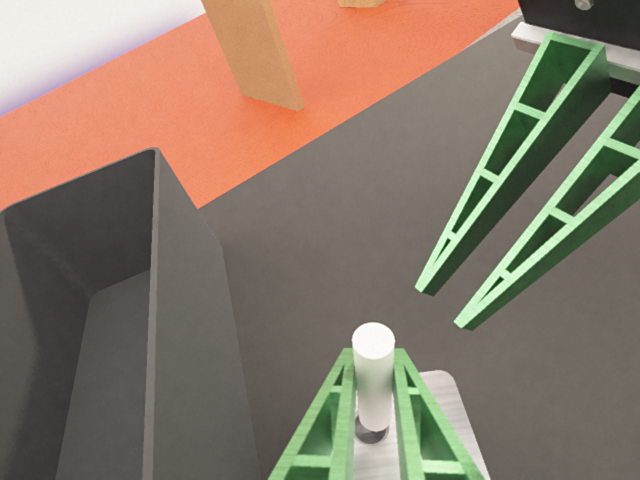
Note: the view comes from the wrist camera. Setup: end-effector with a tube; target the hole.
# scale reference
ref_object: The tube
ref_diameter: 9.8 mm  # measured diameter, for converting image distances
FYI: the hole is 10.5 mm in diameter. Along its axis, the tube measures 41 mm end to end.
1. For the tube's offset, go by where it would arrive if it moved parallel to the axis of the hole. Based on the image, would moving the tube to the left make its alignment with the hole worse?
No
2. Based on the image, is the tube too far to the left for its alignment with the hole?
No
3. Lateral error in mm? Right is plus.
1.7 mm
